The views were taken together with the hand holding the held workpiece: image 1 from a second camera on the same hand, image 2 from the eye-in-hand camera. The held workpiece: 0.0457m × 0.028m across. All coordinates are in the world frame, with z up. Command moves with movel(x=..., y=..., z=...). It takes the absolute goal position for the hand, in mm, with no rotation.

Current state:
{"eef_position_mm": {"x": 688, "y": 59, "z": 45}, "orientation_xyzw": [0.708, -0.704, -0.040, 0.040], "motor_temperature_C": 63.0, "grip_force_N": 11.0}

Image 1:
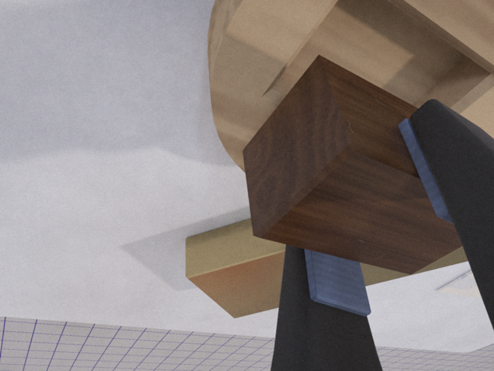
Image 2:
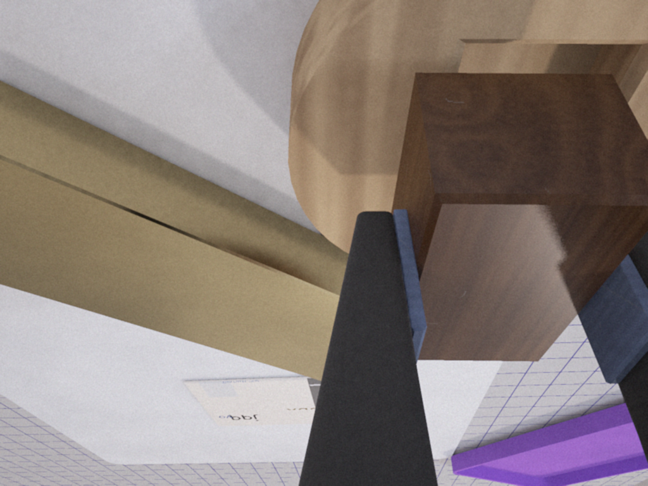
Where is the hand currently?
{"x": 688, "y": 59, "z": 45}
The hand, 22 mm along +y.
movel(x=688, y=81, z=45)
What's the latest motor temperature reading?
63.0 C
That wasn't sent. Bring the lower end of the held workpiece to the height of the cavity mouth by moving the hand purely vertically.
movel(x=688, y=59, z=35)
